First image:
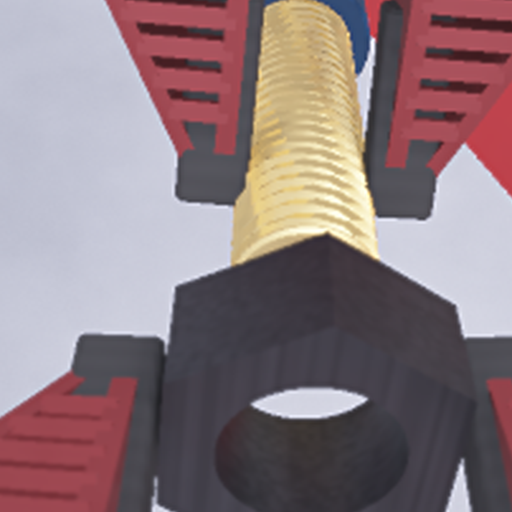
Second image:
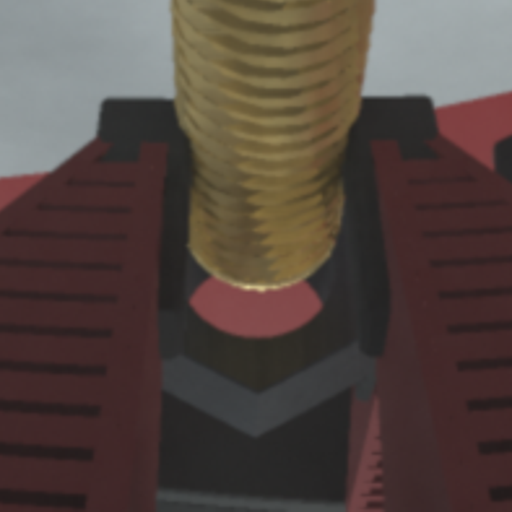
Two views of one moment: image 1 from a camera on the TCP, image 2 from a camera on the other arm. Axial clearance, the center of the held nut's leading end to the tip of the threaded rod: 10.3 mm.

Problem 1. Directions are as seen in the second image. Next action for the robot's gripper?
It's lined up and straight, so guide it straight on.
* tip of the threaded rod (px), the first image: (306, 290)
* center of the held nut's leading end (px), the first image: (307, 356)
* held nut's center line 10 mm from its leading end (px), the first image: (310, 429)
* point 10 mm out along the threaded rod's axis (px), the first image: (308, 355)
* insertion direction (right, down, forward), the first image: [0.04, -0.37, 0.93]
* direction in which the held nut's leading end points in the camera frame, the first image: [0.03, -0.35, 0.94]
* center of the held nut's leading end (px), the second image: (257, 270)
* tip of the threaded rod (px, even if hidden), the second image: (261, 224)
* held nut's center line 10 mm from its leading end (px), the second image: (255, 309)
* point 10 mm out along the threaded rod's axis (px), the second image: (258, 268)
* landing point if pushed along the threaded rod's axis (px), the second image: (260, 224)
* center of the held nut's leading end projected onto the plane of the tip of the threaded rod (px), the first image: (305, 289)
